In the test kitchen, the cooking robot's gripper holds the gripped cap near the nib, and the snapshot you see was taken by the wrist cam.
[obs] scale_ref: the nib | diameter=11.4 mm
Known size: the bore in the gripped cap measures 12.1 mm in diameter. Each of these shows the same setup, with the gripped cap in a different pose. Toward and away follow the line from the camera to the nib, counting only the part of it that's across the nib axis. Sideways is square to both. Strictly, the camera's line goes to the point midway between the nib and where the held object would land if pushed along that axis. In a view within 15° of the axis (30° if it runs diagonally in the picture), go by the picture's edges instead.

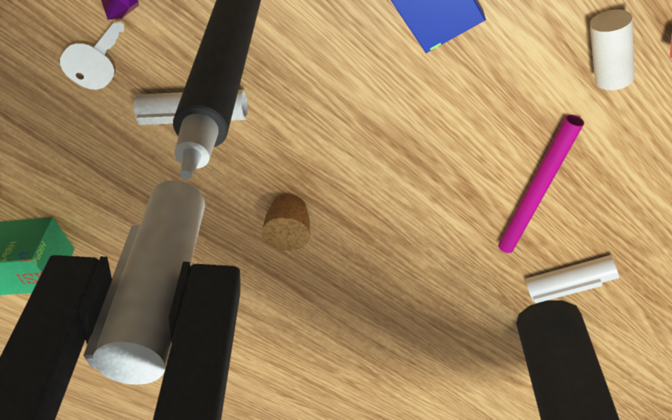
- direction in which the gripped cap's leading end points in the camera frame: [0.00, -0.64, 0.77]

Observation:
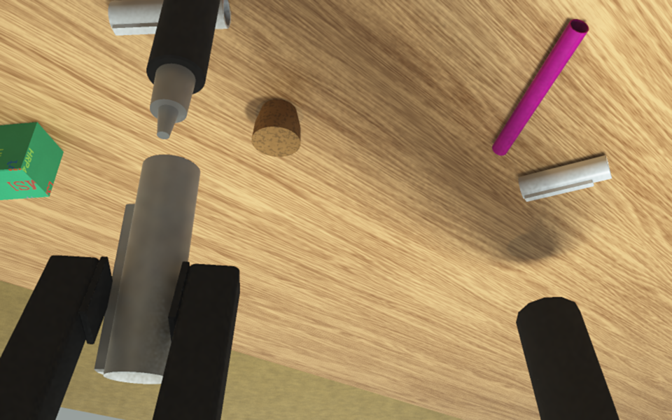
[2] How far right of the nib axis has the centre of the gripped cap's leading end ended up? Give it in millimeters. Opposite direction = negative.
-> 4
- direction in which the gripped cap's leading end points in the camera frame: [0.03, -0.90, 0.44]
